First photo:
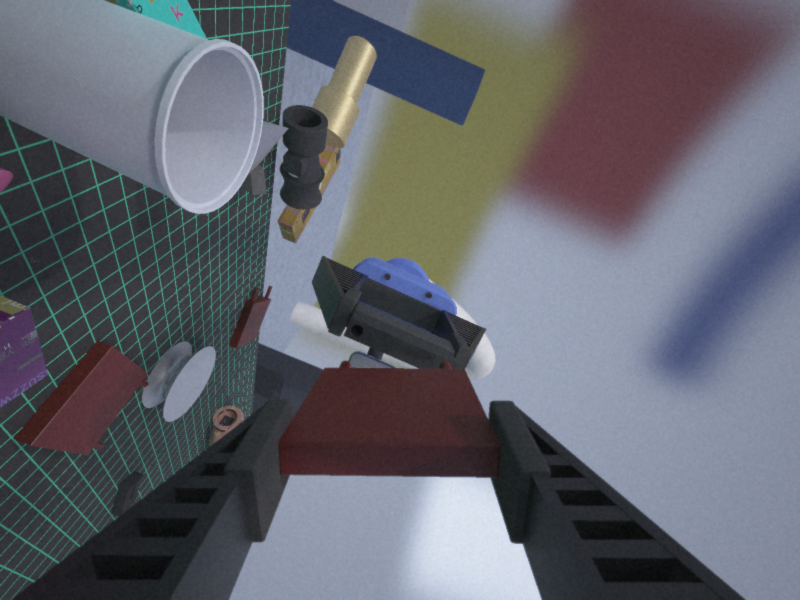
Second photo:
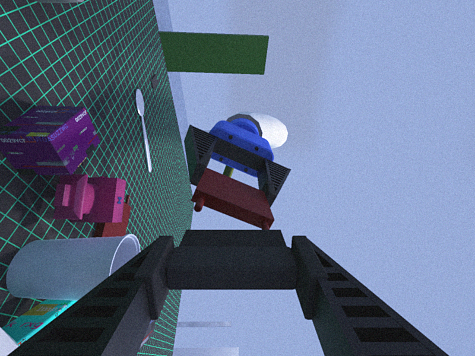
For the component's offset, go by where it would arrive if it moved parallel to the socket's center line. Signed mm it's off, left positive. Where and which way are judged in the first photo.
2.4 mm

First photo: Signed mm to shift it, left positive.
-2.4 mm

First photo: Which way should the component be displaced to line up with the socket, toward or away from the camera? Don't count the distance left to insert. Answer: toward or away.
toward

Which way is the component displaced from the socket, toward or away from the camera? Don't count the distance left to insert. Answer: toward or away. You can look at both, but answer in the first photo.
away

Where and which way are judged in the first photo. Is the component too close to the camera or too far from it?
Too far

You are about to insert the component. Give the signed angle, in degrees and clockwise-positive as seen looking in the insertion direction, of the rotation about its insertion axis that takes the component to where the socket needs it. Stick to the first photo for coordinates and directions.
+24.0°

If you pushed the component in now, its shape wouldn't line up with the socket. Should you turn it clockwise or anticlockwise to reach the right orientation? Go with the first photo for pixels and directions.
Turn it clockwise.

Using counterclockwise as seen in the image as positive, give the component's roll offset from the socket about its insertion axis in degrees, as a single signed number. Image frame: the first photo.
24.0
